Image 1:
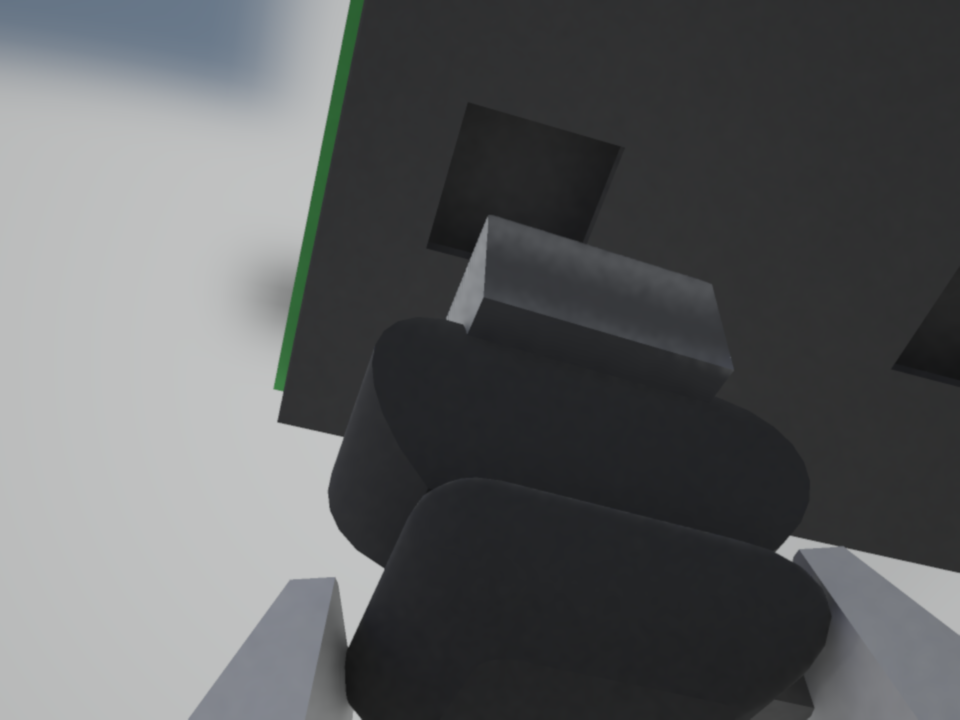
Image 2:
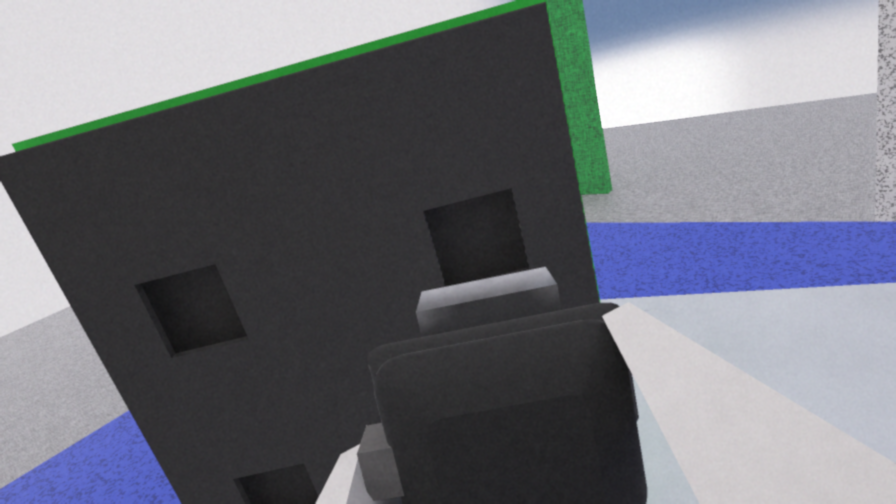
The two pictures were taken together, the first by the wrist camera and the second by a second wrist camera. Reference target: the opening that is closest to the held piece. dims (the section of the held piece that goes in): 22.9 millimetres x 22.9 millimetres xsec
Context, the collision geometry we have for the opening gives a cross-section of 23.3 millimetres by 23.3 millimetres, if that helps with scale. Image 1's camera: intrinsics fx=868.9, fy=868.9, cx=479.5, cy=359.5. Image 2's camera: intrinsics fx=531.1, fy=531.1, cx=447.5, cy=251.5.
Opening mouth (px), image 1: (522, 199)
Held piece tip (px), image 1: (557, 329)
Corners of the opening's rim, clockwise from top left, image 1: (467, 102), (625, 147), (570, 286), (425, 248)
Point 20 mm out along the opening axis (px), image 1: (529, 262)
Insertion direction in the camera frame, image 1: [-0.01, -0.55, 0.83]
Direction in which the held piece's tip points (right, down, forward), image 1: [0.04, -0.67, 0.74]
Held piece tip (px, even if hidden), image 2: (494, 335)
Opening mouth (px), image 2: (477, 241)
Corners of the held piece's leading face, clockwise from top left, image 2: (425, 292), (542, 269), (562, 378), (450, 398)
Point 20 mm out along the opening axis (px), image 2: (483, 270)
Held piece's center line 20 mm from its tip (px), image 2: (502, 382)
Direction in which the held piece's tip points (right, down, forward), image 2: [0.03, -0.19, 0.98]
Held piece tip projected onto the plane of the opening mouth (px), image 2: (479, 256)
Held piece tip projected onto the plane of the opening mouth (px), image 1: (533, 175)
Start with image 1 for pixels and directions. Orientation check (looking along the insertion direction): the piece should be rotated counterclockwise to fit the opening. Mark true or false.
True
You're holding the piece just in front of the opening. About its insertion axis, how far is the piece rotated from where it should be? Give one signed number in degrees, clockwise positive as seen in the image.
+2°
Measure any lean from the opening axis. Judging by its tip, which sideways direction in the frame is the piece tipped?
Right
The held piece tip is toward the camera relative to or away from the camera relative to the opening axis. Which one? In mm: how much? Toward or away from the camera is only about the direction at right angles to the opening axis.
3.5 mm toward
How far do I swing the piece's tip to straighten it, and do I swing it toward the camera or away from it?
8°, away from the camera
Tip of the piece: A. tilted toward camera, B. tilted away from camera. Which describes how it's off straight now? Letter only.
A
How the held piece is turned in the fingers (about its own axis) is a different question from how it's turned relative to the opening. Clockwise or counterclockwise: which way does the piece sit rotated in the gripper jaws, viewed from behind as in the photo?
Clockwise
